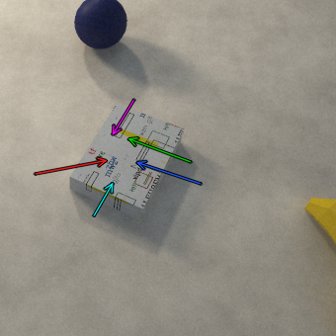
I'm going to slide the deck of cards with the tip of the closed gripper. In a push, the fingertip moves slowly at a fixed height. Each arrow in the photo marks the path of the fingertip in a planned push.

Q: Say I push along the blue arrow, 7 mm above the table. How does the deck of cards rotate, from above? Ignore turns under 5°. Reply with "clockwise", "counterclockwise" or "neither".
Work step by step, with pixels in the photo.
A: The push goes from (200, 183) to (137, 162).
In the photo, it goes mostly left.
The center of mass is at (127, 158).
The push's line passes through the center of mass.
Pushing left, through the center of mass, slides it with almost no turn.
Answer: neither
